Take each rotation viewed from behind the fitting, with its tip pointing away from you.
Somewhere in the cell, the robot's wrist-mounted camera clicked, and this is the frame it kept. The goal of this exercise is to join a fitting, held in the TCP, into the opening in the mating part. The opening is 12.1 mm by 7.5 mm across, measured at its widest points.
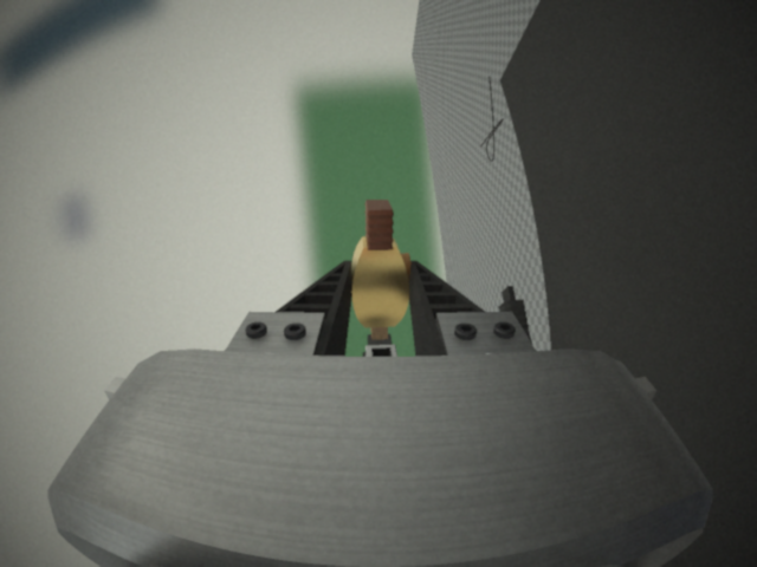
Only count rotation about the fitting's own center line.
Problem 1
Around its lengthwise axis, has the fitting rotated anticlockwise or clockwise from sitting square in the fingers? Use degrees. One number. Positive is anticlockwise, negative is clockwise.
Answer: 5
